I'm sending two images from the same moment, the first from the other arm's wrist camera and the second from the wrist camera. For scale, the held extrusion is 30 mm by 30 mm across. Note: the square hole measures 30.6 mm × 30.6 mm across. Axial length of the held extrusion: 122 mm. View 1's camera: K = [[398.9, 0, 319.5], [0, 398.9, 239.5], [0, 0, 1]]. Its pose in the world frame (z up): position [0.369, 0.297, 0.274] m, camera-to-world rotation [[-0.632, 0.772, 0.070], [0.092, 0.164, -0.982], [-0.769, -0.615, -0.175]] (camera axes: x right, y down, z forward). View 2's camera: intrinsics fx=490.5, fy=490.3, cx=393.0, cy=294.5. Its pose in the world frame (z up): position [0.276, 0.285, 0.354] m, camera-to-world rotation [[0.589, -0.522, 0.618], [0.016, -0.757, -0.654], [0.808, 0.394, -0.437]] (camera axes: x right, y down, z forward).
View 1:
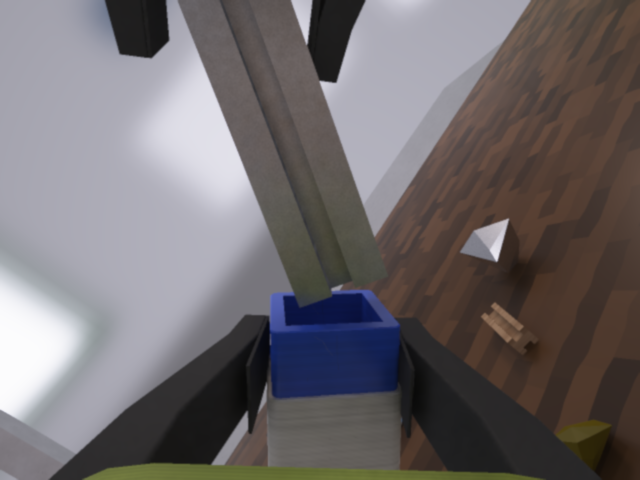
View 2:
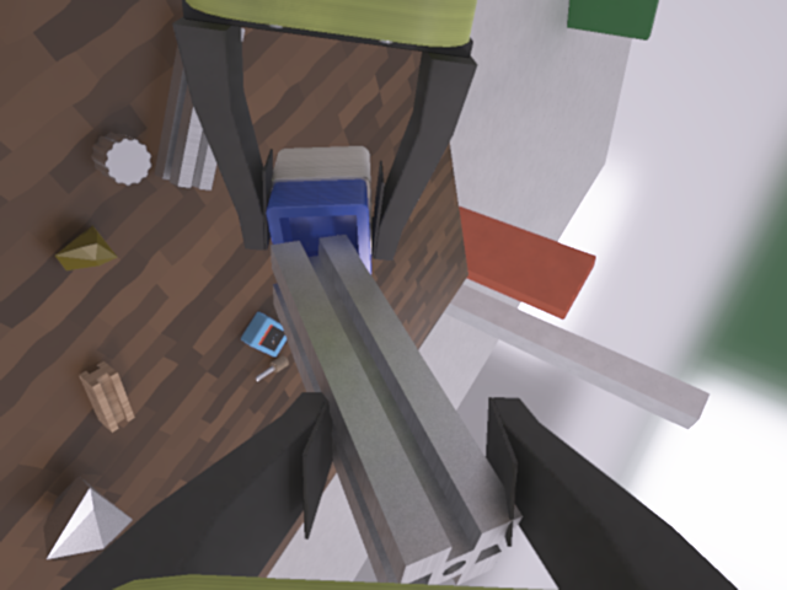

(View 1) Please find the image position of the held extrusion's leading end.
[341, 279]
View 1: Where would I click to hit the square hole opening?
[328, 307]
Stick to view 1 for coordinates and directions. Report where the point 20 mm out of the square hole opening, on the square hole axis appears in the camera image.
[328, 250]
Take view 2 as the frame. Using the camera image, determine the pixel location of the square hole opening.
[322, 248]
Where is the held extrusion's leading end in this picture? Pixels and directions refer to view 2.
[309, 270]
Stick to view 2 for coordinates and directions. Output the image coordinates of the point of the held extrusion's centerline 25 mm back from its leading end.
[328, 309]
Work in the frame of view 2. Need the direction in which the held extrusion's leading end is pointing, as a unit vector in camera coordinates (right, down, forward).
[-0.40, -0.62, 0.68]
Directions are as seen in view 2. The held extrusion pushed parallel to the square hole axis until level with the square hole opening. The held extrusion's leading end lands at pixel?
[310, 257]
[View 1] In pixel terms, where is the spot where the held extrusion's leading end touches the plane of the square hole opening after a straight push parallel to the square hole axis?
[341, 302]
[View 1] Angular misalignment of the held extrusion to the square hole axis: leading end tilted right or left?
right
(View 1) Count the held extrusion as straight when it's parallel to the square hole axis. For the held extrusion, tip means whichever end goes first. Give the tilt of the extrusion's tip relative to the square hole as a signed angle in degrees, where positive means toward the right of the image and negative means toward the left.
+20.4°
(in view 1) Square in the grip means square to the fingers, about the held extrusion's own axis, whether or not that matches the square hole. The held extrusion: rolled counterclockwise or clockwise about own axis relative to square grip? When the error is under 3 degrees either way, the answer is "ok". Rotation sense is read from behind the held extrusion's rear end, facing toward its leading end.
clockwise
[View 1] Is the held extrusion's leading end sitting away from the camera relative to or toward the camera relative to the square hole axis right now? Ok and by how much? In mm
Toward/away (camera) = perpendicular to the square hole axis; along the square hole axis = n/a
5.4 mm away
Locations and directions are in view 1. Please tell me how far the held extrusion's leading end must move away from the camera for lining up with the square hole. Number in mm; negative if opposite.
-5.4
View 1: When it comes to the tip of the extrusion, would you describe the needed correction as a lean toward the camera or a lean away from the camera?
Toward
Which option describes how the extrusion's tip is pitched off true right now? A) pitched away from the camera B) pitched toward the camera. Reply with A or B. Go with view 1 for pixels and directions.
A
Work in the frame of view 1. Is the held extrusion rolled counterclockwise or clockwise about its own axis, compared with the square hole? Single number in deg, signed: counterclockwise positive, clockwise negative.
-7.2
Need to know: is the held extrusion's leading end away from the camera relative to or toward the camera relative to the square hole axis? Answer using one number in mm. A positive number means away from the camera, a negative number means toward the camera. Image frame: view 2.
5.6
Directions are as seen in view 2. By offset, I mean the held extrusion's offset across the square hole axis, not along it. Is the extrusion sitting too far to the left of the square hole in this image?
Yes
